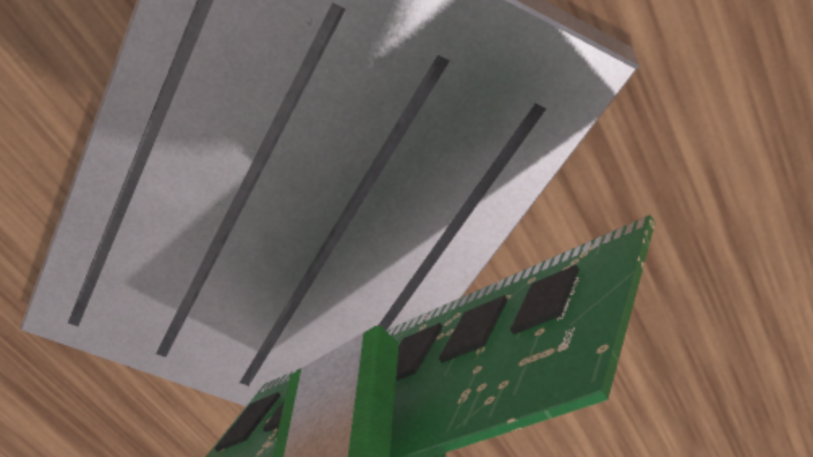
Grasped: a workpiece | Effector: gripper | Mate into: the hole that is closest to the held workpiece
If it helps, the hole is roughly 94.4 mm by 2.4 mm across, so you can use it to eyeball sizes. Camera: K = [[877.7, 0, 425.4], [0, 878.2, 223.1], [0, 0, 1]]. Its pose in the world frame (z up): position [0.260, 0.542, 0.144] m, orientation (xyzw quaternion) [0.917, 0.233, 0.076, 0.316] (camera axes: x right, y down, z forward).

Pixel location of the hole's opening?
(416, 280)
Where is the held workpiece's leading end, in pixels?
(431, 314)
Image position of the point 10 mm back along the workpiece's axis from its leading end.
(413, 344)
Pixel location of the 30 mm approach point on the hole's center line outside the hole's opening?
(413, 391)
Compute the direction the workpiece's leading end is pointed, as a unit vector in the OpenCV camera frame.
[0.34, -0.45, 0.83]
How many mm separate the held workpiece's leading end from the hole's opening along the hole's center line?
15.4 mm
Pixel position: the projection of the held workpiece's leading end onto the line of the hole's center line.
(415, 333)
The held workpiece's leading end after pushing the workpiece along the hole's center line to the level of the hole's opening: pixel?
(431, 261)
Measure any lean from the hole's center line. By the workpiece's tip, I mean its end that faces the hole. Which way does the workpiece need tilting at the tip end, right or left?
Left
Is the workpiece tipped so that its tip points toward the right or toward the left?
Its tip points toward the right.
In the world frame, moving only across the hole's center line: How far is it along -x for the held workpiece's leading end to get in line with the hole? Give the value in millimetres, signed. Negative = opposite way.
+0.4
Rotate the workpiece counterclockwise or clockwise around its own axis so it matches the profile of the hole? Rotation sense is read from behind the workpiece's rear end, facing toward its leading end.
counterclockwise
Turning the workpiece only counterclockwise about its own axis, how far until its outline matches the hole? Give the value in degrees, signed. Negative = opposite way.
+23.9
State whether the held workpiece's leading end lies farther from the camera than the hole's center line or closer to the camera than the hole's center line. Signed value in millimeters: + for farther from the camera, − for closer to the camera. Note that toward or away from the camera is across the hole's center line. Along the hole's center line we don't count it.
-5.2
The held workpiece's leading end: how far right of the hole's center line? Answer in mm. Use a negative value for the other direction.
+3.1
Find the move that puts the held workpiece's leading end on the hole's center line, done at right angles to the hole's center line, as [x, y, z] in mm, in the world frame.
[-0.4, -6.1, 0.0]
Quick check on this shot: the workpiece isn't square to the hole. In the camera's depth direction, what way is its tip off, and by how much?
Away from the camera, 9.1°
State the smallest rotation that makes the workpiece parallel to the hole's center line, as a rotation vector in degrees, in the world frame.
[-1, 21, 0]
